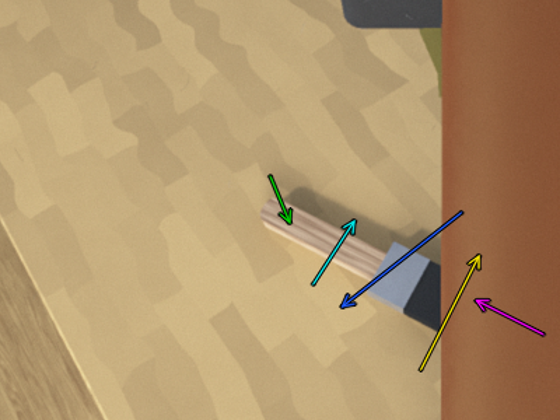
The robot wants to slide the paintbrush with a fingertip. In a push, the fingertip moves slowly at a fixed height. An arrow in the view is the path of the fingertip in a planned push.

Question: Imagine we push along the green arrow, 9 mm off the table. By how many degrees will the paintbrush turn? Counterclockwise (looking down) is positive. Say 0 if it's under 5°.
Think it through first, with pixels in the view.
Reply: The push goes from [270, 176] to [289, 222].
In the view, it goes mostly down.
The center of mass is at [383, 269].
The push's line passes left of the center of mass.
Pushing down, left of the center of mass, turns it counterclockwise.
Answer: 10
